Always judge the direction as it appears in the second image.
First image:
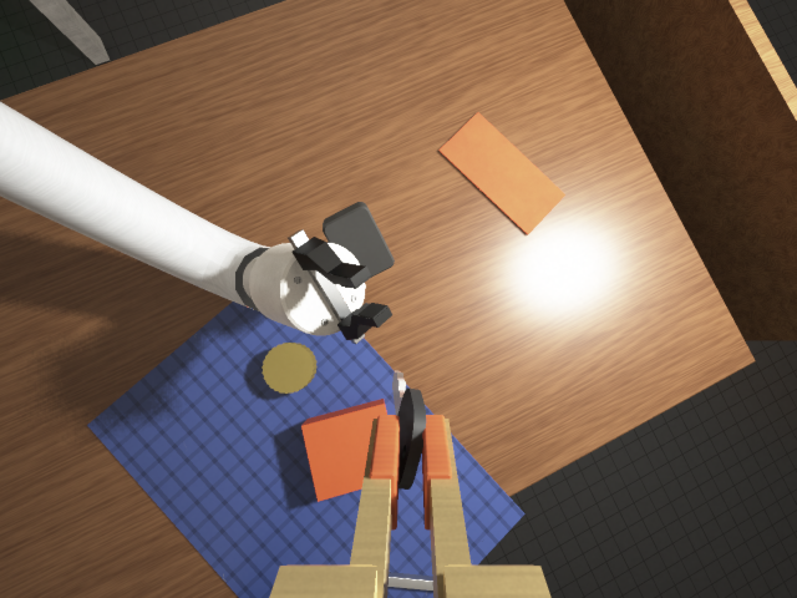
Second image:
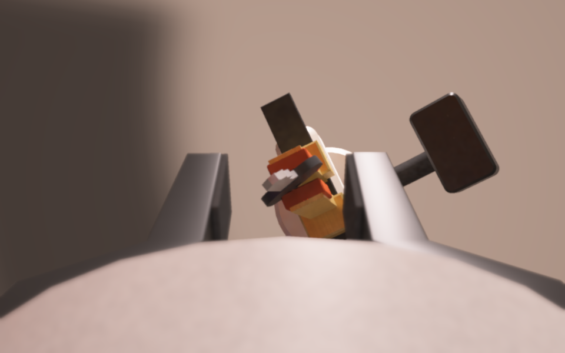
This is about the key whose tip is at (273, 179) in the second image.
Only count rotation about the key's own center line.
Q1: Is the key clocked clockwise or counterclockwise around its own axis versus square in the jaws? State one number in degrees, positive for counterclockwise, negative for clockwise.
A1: +14
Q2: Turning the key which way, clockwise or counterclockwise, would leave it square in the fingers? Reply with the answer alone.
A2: Clockwise
